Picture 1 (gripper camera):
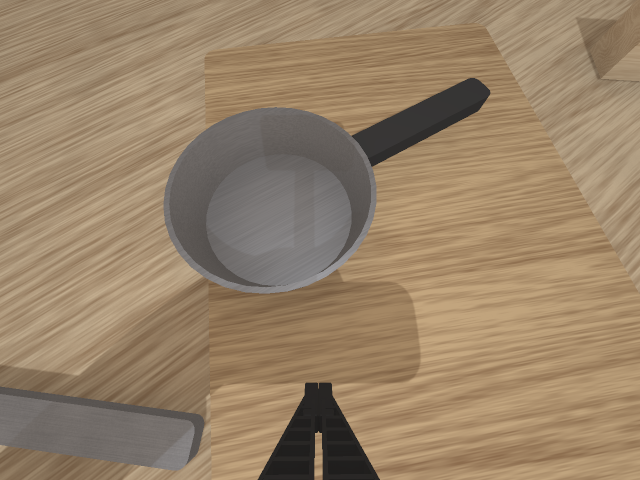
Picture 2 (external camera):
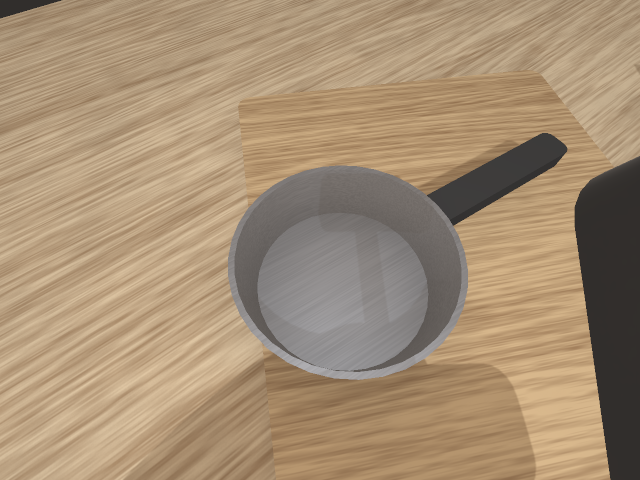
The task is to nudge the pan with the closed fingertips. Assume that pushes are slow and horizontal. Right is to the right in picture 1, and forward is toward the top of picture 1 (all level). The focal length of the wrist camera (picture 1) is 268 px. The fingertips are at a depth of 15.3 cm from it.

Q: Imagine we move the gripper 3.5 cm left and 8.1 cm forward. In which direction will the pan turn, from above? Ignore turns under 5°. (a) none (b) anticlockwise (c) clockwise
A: c

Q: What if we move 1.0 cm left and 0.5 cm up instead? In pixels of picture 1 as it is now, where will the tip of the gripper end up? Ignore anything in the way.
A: (300, 391)
